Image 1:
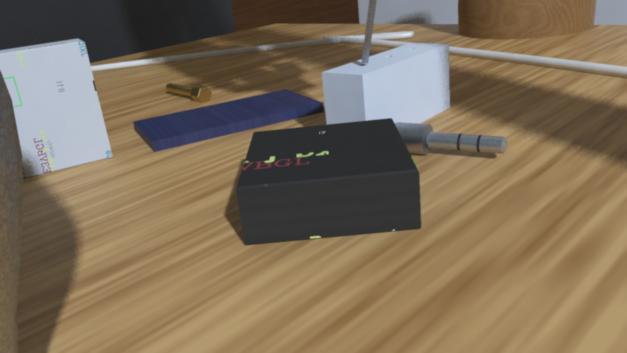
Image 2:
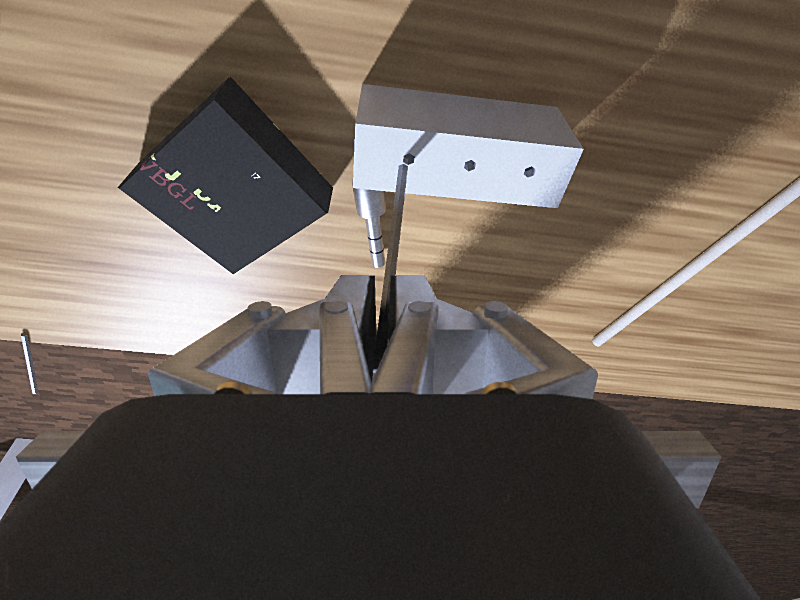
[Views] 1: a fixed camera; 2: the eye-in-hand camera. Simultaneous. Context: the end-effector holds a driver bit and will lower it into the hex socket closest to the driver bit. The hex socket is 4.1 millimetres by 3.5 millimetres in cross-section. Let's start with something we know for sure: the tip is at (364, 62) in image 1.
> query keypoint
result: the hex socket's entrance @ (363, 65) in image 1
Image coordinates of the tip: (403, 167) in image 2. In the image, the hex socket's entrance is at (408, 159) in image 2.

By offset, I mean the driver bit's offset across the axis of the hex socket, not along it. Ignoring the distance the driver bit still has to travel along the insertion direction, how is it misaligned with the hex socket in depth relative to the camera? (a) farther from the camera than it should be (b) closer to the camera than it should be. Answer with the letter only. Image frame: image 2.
a
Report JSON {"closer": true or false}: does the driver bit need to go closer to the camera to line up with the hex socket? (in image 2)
{"closer": true}
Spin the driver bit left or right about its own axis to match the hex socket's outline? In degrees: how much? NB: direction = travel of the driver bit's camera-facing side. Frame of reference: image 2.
Right, 6°
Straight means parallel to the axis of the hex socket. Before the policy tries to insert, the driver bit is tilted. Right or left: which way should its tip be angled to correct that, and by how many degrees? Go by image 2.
Left, 6 degrees
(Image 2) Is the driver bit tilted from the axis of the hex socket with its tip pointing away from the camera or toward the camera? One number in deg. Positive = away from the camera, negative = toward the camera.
-16
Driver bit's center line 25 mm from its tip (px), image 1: (372, 4)
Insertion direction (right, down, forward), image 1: [0.10, 0.93, 0.36]
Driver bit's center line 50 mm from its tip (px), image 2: (386, 308)
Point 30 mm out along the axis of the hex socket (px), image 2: (410, 214)
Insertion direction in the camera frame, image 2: [0.00, -0.72, 0.70]
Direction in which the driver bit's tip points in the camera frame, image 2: [0.09, -0.88, 0.47]
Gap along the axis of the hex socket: 1.6 mm
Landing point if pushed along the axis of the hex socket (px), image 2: (403, 164)
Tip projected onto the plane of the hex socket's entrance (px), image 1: (365, 65)
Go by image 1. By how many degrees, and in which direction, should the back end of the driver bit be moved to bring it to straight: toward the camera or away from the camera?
13°, away from the camera
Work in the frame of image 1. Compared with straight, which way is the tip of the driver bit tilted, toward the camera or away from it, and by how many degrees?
Away from the camera, 13°
